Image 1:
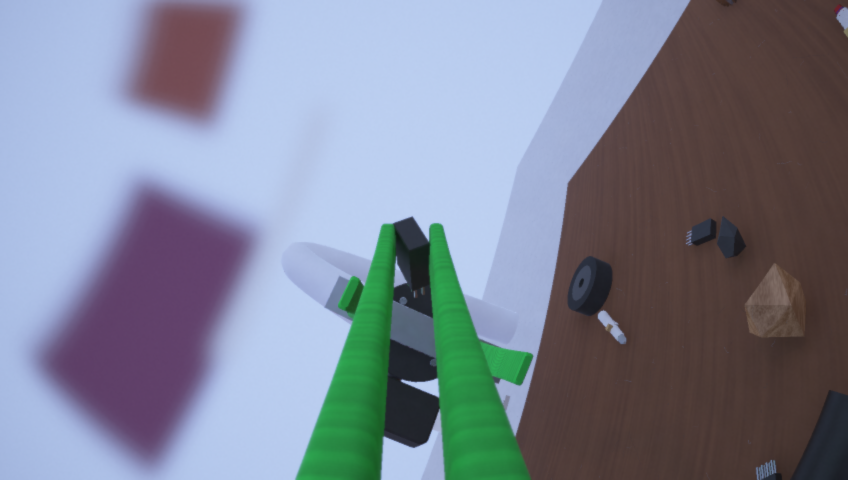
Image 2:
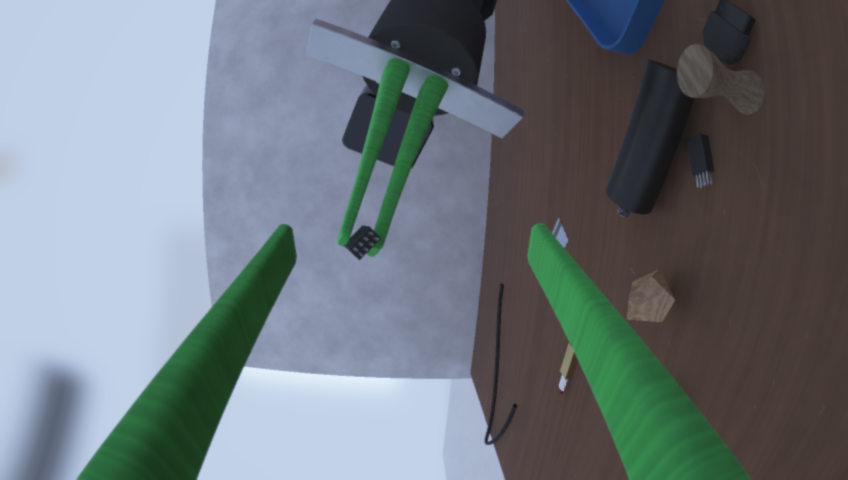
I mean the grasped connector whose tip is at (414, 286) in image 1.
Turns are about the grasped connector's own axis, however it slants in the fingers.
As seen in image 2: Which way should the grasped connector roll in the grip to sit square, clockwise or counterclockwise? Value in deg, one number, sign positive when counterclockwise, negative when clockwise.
24
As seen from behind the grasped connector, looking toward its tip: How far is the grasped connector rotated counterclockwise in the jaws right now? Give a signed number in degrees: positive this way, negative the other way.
24
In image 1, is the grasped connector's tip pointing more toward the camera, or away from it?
away
